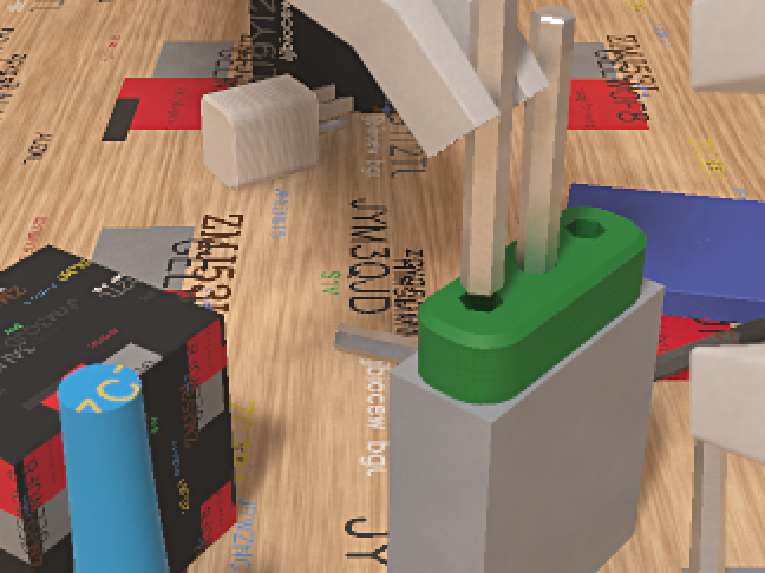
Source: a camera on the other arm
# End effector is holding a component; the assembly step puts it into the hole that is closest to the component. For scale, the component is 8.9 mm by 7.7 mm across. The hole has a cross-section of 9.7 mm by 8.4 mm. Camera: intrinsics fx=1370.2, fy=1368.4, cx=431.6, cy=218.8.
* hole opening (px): (481, 300)
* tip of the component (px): (481, 286)
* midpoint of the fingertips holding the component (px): (489, 121)
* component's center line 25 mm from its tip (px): (486, 179)
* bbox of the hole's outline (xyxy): [459, 288, 503, 312]
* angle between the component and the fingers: 42.1°
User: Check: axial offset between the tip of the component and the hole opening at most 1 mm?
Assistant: no
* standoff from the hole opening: 3.4 mm
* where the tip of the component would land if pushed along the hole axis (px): (481, 300)
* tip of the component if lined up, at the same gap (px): (482, 286)
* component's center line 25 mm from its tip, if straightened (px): (486, 179)
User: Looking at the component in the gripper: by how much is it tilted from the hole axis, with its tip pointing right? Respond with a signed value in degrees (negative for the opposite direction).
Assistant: 0.0
